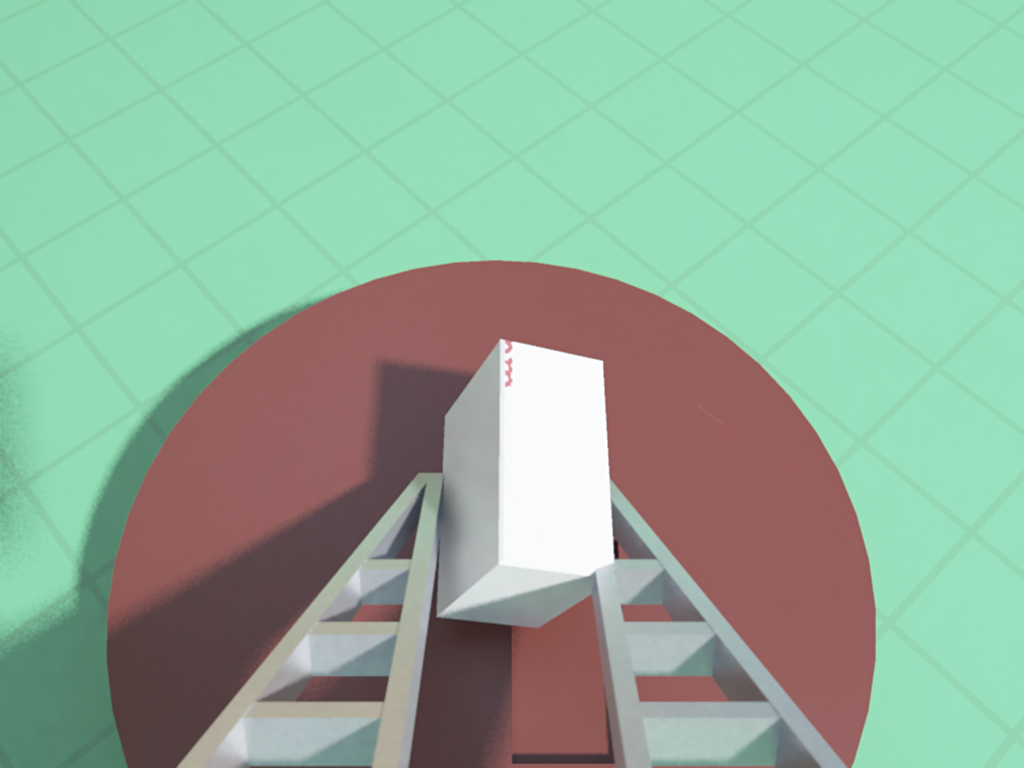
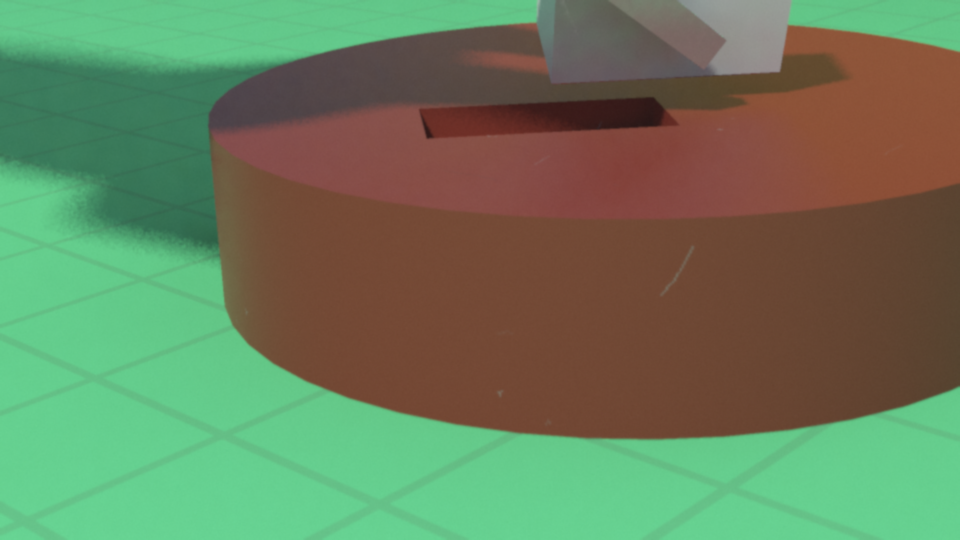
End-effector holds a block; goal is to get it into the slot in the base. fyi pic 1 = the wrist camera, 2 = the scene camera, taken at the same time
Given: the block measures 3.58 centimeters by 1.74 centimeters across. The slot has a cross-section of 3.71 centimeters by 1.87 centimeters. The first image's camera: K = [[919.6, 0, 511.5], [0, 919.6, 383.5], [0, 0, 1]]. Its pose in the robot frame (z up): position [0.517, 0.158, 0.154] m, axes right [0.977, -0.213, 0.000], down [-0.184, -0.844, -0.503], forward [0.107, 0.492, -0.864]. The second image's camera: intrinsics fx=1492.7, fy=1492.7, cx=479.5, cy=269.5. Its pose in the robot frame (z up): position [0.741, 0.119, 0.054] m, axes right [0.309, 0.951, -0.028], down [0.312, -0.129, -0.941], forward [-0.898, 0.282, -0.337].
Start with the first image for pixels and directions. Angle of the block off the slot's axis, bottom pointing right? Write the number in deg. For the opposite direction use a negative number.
-22
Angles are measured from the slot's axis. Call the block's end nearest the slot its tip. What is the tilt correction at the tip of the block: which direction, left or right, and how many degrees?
Right, 22°
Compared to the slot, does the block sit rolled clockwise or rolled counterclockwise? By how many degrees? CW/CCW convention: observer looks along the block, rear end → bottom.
0°
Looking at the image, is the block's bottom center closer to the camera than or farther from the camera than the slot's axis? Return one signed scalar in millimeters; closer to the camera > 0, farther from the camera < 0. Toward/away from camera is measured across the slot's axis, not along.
-18.9
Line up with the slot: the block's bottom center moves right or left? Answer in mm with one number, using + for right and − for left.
14.4
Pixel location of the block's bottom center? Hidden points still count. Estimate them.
(488, 519)
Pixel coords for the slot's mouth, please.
(568, 644)
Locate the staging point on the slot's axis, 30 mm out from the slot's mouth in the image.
(579, 588)
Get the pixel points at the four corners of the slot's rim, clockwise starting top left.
(512, 538), (618, 538), (631, 764), (512, 764)
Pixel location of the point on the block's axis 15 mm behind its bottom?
(522, 486)
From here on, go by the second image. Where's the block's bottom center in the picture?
(655, 49)
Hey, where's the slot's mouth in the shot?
(545, 116)
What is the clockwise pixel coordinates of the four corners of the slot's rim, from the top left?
(418, 108), (653, 96), (680, 125), (426, 138)
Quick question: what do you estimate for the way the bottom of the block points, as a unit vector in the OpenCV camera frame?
[-0.01, 0.75, 0.66]
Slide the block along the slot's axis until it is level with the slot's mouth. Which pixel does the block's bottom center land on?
(654, 90)
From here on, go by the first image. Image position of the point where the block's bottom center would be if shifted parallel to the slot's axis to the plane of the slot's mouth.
(489, 533)
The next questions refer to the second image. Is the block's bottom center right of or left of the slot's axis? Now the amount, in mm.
17.0 mm right
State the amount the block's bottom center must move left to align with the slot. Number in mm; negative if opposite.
17.0
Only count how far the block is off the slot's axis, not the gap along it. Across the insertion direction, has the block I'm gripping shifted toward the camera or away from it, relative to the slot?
It has shifted away from the camera.
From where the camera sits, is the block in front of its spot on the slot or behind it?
behind
